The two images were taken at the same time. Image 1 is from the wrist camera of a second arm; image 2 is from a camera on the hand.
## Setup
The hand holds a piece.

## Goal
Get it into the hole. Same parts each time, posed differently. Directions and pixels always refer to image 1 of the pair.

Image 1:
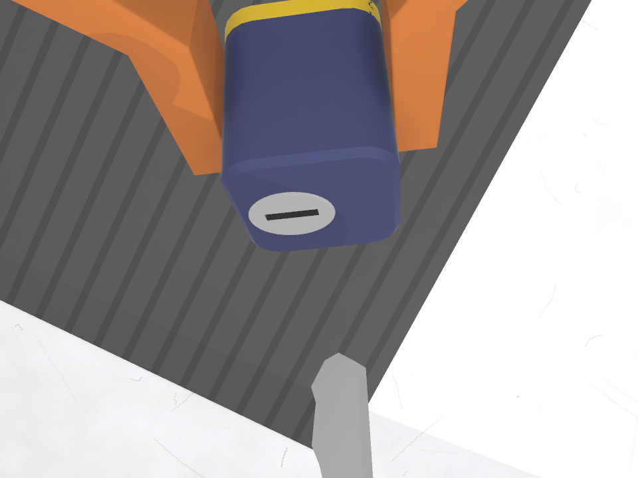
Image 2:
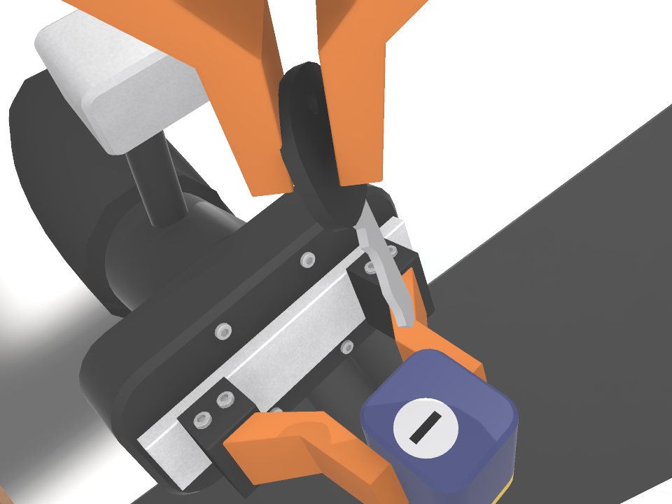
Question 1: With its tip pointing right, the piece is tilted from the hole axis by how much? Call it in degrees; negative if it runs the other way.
3

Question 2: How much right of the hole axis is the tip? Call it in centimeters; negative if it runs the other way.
0.6

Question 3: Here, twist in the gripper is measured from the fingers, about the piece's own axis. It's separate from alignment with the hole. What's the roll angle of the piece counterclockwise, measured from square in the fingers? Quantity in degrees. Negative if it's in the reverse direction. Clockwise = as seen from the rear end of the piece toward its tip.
-14
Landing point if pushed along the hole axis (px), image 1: (324, 188)

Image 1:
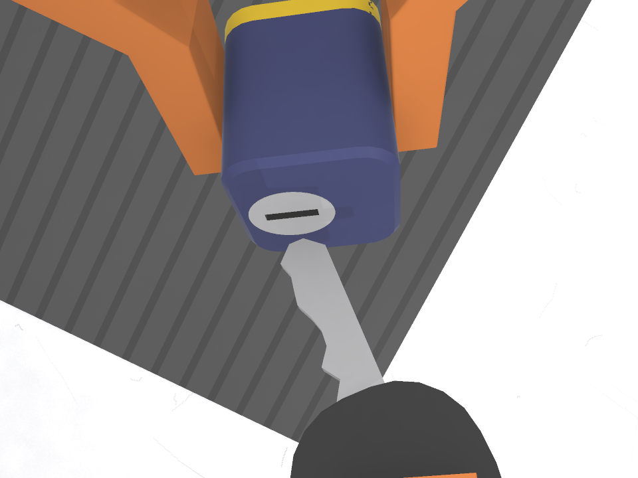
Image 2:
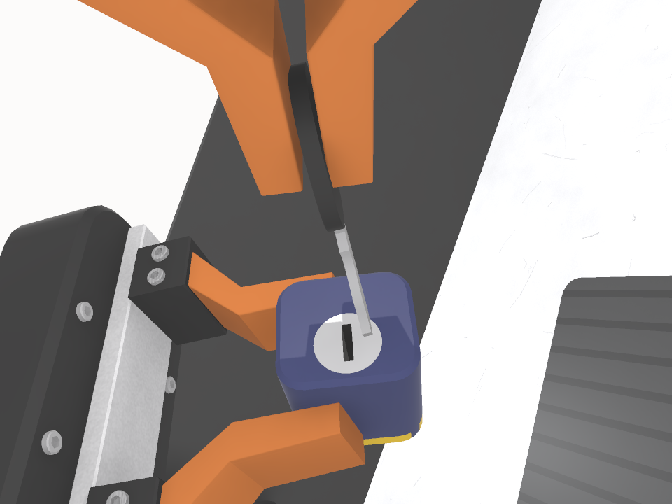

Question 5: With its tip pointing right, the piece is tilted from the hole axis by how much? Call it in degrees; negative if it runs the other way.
-16

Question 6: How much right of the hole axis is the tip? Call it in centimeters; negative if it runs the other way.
0.1

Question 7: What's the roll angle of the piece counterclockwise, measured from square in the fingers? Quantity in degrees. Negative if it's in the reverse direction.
3
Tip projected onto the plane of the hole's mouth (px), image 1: (296, 227)

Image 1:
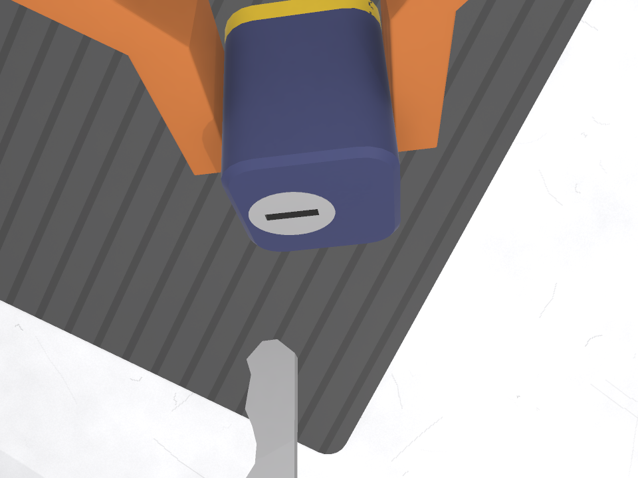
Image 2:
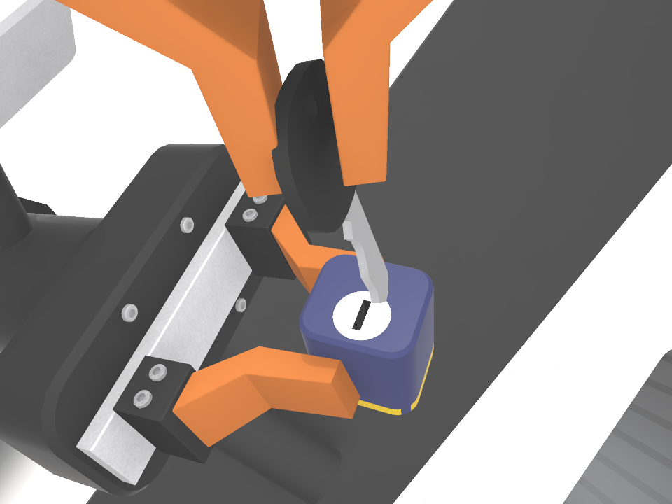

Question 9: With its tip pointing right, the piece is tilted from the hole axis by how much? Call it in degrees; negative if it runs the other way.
2

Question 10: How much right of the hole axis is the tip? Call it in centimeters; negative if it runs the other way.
-0.4

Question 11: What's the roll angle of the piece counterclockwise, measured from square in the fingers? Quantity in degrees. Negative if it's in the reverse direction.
-18
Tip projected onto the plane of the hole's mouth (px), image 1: (269, 240)

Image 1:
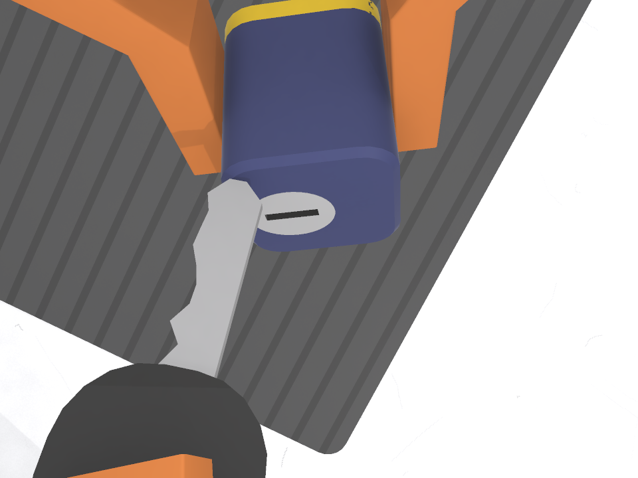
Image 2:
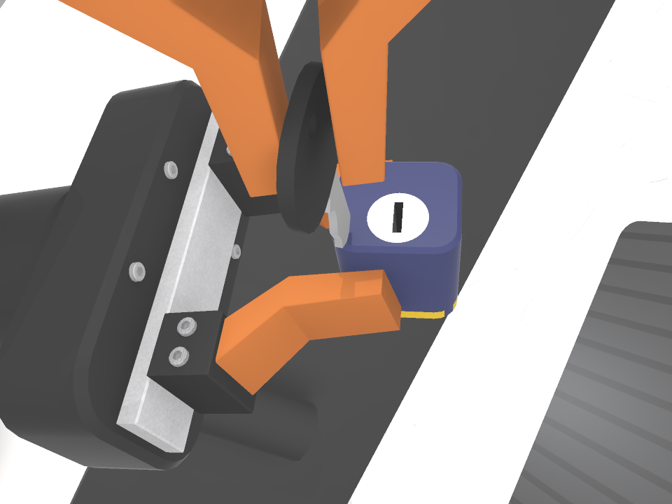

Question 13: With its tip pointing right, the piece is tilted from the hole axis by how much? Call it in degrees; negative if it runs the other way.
14

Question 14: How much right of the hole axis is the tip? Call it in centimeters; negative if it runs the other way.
-0.8

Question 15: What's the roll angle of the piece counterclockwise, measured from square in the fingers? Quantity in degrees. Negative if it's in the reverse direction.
-18
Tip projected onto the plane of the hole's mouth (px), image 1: (238, 180)
